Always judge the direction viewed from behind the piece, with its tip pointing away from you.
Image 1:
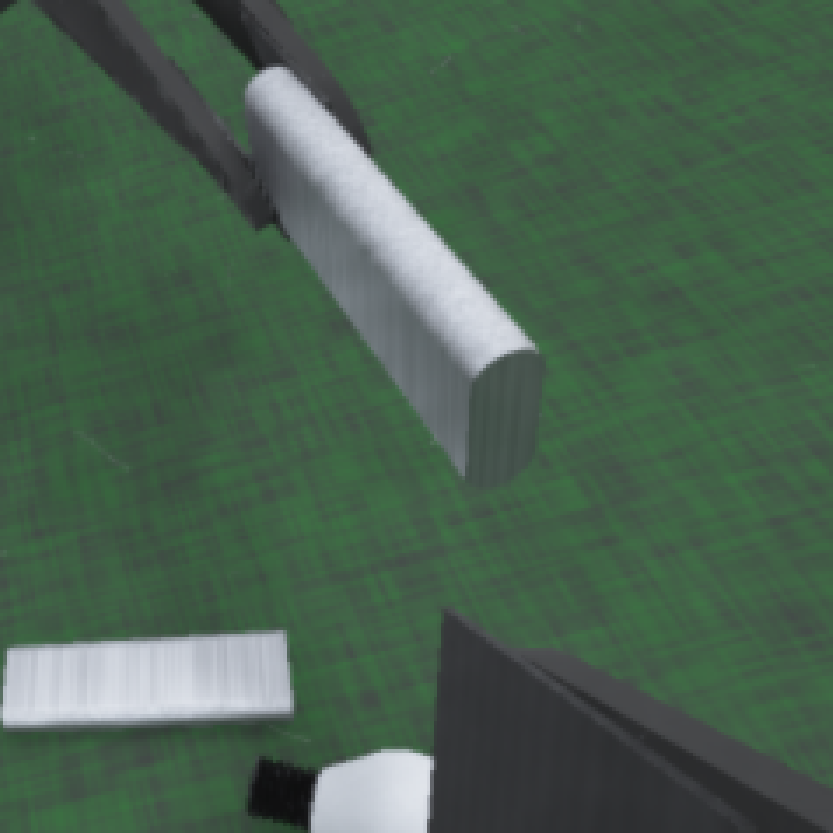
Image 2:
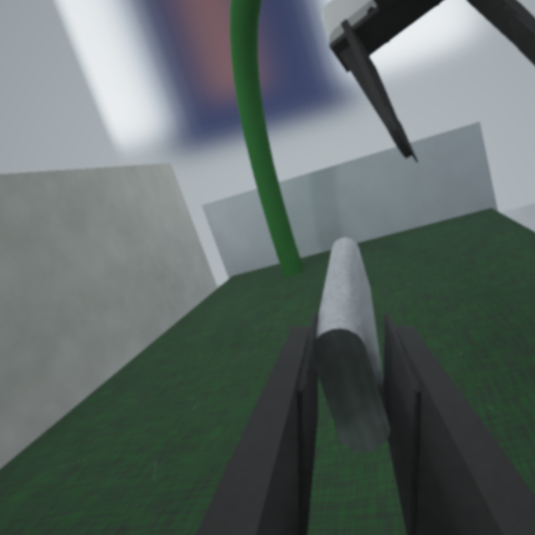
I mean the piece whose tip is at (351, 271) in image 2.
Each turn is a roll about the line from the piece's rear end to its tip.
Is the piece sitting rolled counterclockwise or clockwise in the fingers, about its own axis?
counterclockwise
